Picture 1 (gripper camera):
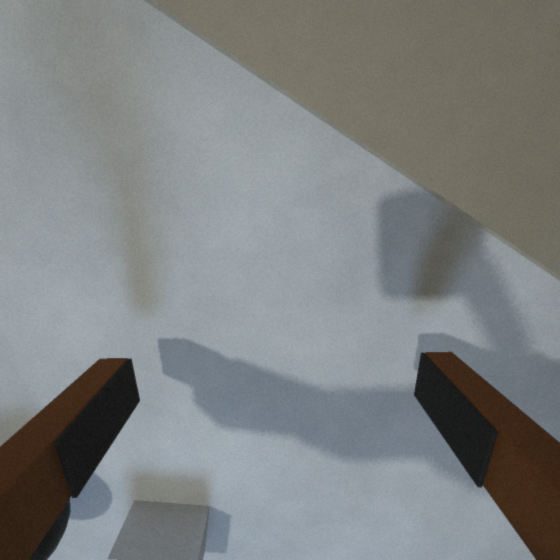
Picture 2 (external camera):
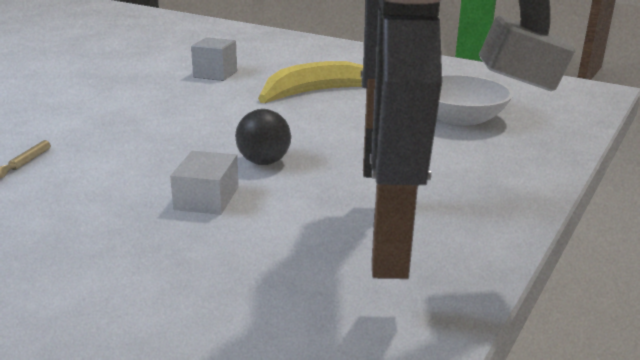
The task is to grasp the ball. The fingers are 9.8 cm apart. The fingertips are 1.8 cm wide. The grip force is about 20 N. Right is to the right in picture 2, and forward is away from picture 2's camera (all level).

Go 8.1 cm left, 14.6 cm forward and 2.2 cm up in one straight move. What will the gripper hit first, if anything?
Nothing
